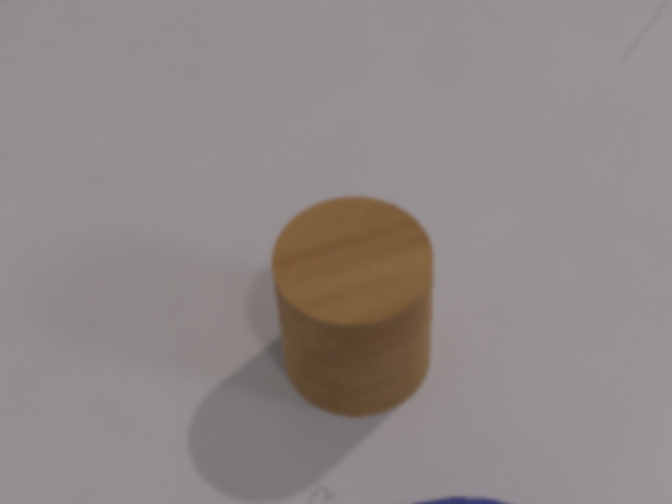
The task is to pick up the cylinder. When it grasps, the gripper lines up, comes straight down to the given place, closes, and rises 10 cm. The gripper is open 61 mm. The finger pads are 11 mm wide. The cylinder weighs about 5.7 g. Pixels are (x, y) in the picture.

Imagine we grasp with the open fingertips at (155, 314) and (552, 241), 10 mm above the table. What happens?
It's held firmly, and lifts cleanly.
